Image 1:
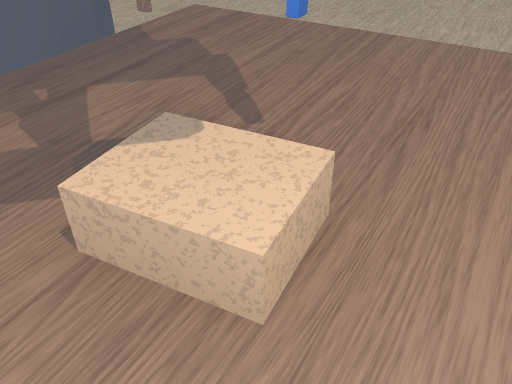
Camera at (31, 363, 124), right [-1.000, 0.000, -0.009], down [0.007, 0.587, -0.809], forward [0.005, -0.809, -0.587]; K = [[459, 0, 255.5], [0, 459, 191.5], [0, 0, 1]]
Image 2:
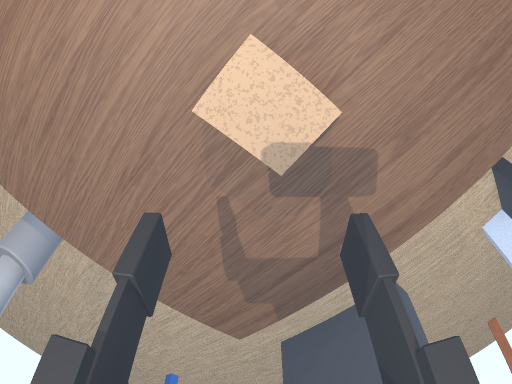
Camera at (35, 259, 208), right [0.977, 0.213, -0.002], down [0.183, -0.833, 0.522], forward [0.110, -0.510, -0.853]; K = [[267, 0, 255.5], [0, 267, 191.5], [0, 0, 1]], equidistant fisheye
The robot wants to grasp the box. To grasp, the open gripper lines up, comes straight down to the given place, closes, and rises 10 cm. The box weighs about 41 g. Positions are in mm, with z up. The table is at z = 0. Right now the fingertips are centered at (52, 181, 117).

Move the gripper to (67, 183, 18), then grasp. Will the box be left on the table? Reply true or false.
true
